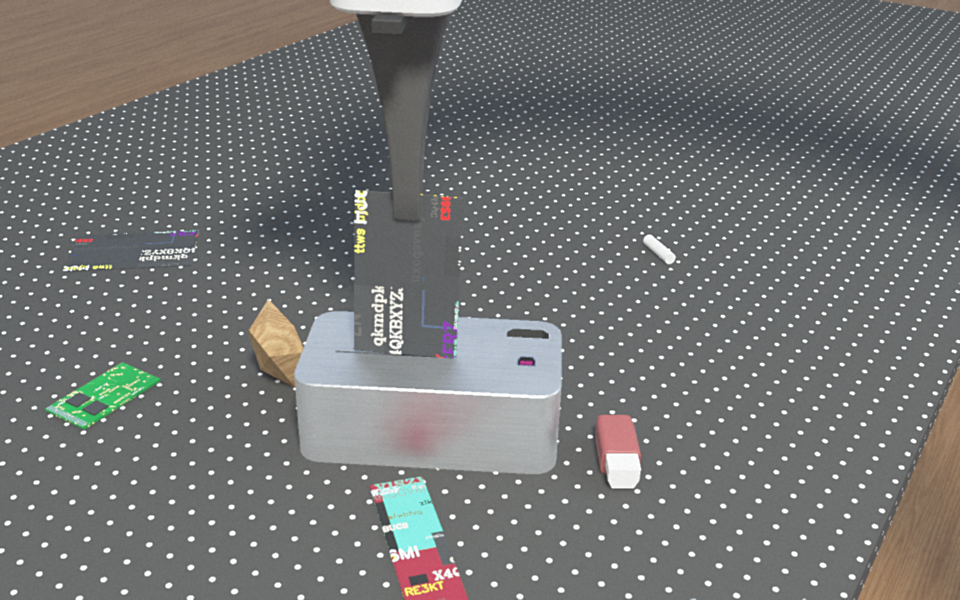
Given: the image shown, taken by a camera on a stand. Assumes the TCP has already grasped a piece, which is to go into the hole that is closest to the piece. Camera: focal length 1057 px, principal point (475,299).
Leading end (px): (404,354)
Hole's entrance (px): (387,354)
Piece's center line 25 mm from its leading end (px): (406,309)
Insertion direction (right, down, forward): [-0.02, 0.86, 0.50]
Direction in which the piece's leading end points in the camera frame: [-0.05, 0.94, 0.34]

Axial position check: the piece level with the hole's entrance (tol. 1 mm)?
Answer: Yes
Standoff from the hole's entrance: 0.5 mm
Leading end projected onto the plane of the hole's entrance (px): (404,355)

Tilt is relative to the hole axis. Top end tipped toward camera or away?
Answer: away

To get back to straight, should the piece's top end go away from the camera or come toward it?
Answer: Toward

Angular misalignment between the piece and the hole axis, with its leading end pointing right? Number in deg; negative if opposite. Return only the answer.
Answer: -3

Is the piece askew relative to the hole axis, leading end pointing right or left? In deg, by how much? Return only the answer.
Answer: 3° left

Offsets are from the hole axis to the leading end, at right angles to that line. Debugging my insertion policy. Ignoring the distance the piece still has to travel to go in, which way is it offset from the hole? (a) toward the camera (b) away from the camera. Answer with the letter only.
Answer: a

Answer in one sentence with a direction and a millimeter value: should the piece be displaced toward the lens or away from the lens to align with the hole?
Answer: It should be displaced 1.4 mm away from the lens.

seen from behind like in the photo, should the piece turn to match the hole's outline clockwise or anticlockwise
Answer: anticlockwise
